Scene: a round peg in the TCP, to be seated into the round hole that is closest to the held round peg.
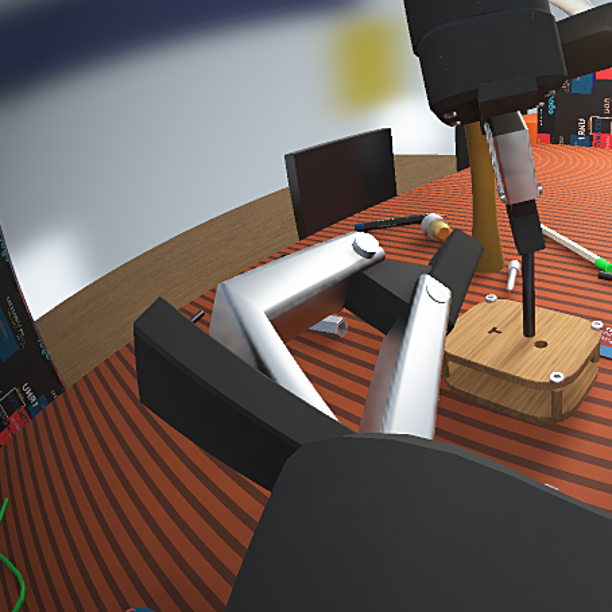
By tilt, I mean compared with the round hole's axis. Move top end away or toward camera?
toward
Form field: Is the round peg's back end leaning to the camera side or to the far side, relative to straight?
The back end leans 12° to the far side.
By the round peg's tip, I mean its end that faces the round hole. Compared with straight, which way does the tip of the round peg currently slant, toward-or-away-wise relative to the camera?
Toward the camera
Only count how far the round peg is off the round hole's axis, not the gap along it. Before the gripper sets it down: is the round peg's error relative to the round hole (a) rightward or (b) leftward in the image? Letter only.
b
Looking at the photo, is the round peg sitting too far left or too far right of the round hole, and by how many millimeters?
Too far left, 5.5 mm
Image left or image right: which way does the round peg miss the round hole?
Image left
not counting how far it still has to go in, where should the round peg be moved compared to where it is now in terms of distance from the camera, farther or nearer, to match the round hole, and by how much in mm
nearer, 4.9 mm
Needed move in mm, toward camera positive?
4.9 mm
